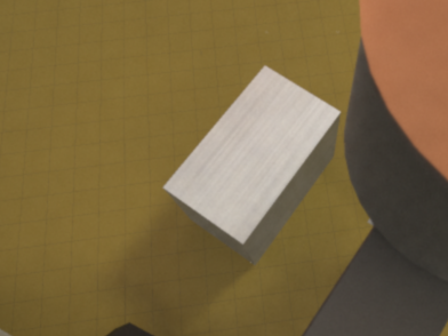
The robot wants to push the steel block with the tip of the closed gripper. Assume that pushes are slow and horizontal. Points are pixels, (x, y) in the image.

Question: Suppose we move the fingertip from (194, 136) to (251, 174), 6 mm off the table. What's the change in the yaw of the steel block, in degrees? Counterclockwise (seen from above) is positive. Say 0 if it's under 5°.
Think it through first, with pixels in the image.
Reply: In the image, it goes mostly right.
The center of mass is at (259, 169). Projected to the push's height, it's at (263, 182).
The push's line passes through the center of mass.
Pushing right, through the center of mass, slides it with almost no turn.
Answer: 0
